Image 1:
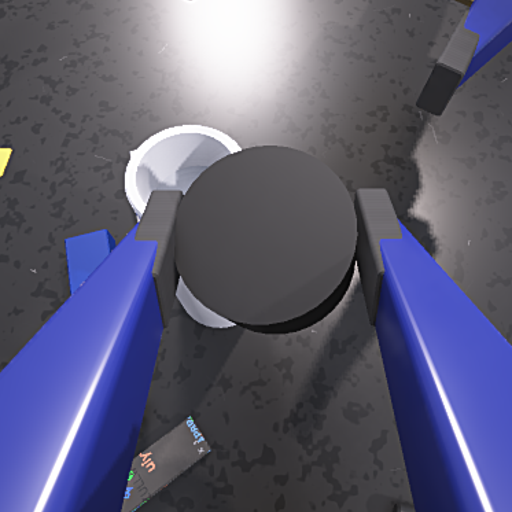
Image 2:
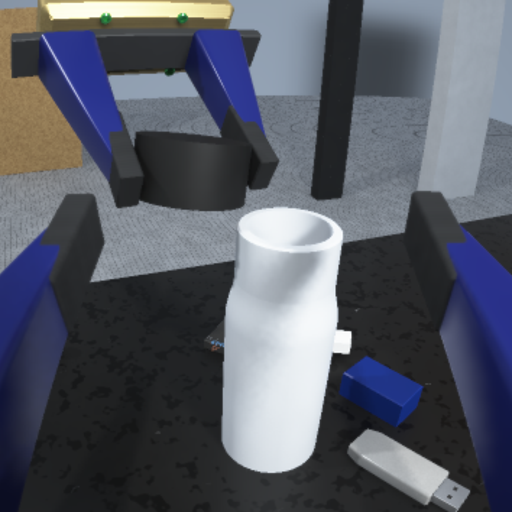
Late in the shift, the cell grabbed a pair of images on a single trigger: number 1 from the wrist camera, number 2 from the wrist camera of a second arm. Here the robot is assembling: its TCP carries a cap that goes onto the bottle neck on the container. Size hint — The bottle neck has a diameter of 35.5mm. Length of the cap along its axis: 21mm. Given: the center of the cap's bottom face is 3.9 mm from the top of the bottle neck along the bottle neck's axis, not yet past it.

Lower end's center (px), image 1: (276, 254)
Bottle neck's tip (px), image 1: (186, 173)
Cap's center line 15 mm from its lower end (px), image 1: (267, 237)
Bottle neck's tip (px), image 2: (290, 226)
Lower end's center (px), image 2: (187, 198)
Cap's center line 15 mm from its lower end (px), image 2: (192, 155)
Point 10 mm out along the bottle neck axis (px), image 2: (292, 198)
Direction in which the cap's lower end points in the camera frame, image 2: [-0.13, 0.97, 0.23]
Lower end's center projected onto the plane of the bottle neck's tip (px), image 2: (187, 208)
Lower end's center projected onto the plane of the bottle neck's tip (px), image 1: (276, 260)

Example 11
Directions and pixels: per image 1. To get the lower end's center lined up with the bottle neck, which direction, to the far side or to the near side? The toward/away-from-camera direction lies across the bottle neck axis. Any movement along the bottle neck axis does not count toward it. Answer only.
Far side

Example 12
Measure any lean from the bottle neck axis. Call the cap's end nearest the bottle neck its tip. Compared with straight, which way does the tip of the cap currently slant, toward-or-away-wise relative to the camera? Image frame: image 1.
Away from the camera

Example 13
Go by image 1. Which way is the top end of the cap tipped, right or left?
It's tipped left.

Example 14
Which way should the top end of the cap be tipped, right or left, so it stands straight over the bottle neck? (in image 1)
It should be tipped right.

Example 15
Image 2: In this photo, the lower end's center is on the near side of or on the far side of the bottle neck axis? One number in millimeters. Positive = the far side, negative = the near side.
11.5

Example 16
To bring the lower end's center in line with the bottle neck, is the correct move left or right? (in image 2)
Right

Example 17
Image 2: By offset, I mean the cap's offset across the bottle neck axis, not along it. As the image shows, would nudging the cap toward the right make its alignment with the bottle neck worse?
No
